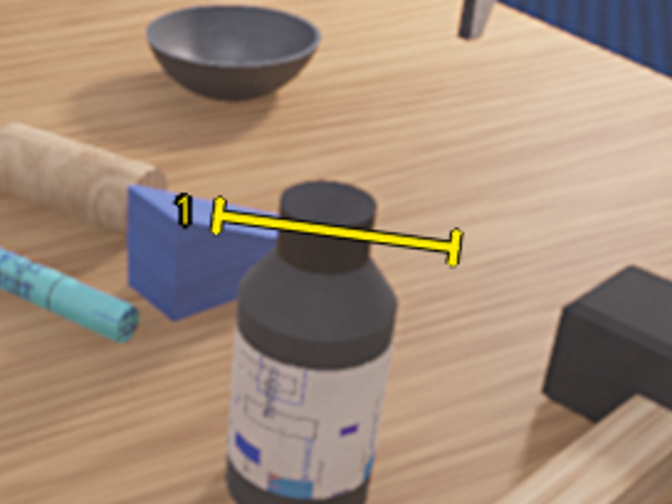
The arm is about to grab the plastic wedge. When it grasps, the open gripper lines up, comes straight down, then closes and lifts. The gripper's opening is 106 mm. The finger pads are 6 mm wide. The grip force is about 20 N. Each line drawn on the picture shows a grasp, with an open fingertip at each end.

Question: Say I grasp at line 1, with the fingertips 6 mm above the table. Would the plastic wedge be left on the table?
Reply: Yes.
